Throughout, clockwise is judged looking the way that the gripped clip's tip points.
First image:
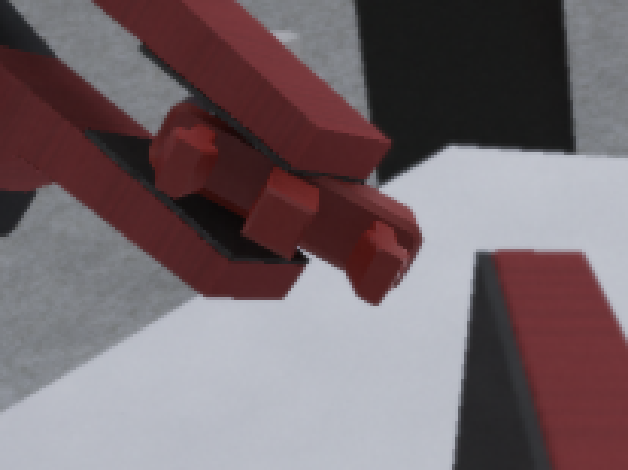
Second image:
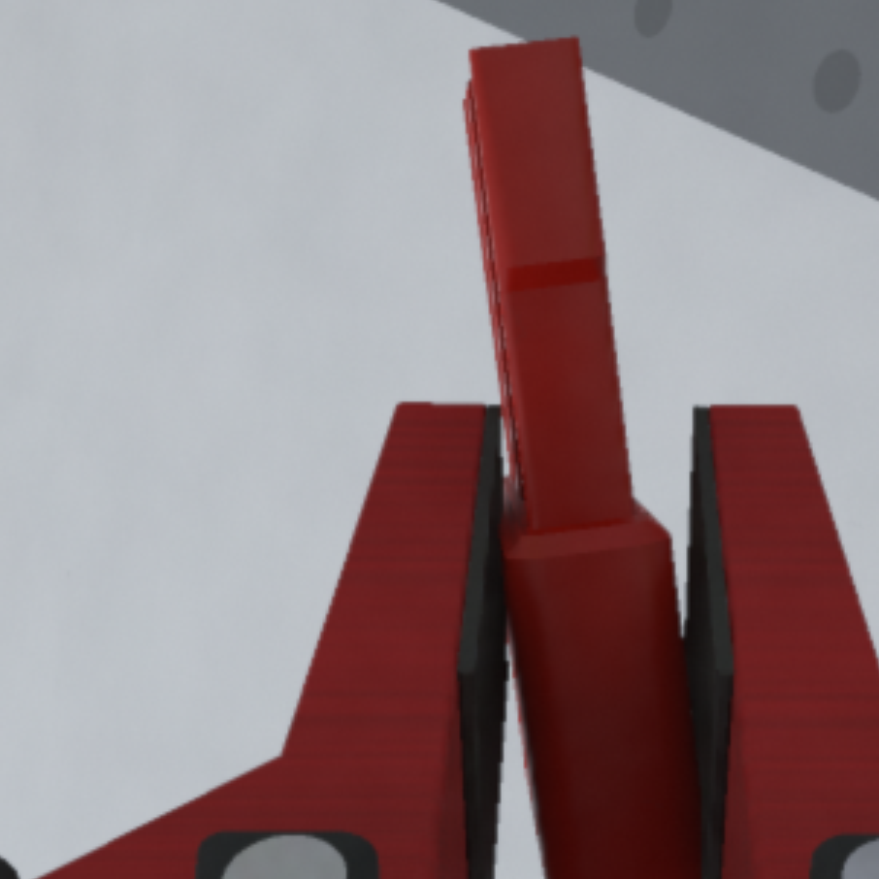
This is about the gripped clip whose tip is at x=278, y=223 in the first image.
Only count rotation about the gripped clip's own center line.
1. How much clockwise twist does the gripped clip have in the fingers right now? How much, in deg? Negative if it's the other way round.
+5
